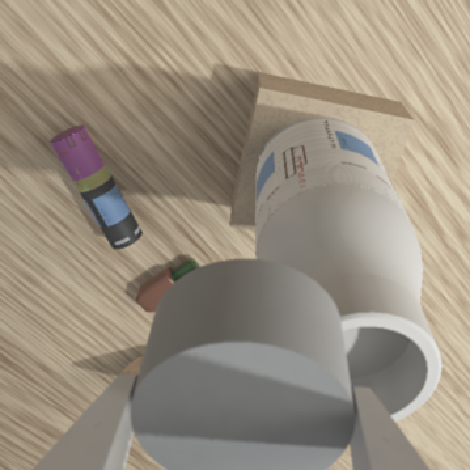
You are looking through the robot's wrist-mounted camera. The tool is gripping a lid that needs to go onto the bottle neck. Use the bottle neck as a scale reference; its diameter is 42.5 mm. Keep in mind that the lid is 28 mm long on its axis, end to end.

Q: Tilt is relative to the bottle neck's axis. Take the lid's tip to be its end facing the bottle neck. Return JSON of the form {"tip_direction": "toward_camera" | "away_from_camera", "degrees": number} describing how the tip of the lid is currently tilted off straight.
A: {"tip_direction": "toward_camera", "degrees": 3}
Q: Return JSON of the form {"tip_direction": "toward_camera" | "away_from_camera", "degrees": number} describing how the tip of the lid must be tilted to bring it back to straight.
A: {"tip_direction": "away_from_camera", "degrees": 3}
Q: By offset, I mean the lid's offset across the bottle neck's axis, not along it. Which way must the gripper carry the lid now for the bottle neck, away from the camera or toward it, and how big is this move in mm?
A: Away from the camera, 20.1 mm.
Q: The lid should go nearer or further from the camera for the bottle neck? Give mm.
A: Further, 20.1 mm.
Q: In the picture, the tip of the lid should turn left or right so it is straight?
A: left
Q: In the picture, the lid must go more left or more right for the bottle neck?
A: More right
